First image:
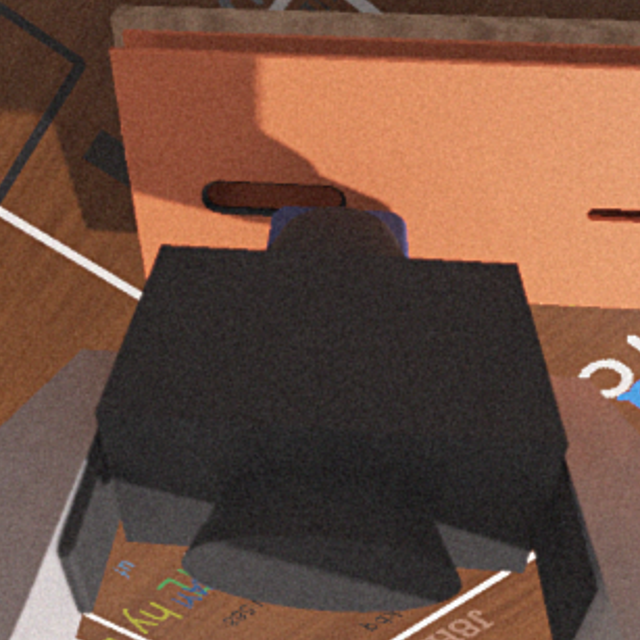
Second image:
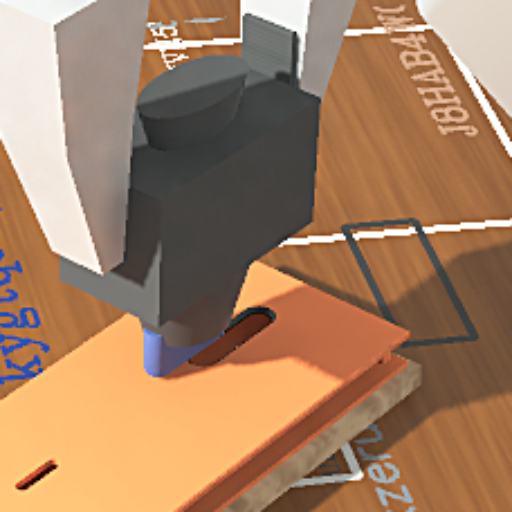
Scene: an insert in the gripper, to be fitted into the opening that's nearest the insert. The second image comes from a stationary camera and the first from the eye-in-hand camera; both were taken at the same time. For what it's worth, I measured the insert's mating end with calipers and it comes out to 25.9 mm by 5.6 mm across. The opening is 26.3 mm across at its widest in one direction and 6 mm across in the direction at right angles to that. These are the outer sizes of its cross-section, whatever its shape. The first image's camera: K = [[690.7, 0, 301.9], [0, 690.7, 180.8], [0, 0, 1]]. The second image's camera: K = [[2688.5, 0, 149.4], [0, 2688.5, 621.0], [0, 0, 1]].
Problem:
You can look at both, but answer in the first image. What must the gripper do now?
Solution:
Shift the insert 0.0130 m left and 0.0021 m closer to the camera. Then guide it straight in.
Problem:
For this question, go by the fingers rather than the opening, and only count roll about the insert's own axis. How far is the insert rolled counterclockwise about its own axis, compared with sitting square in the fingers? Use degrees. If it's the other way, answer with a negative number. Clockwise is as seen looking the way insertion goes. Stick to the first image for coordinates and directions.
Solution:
0
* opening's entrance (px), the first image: [273, 200]
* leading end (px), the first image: [338, 220]
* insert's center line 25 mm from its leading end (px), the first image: [333, 312]
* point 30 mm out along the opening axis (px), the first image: [253, 310]
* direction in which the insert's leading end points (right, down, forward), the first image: [0.08, -0.55, 0.83]
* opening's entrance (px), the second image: [231, 335]
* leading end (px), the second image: [185, 351]
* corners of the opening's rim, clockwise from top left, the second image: [184, 356], [255, 305], [276, 315], [205, 366]
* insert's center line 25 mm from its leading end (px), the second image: [187, 256]
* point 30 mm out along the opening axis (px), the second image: [235, 223]
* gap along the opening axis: 0.0014 m
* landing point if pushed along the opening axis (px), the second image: [185, 356]
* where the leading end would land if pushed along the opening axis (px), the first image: [338, 215]
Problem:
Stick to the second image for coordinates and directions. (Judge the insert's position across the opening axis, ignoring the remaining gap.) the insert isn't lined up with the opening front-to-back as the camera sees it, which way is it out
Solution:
forward, toward the camera
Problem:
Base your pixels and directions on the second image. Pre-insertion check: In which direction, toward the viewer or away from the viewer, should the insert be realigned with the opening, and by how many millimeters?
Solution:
Away from the viewer, 8.3 mm
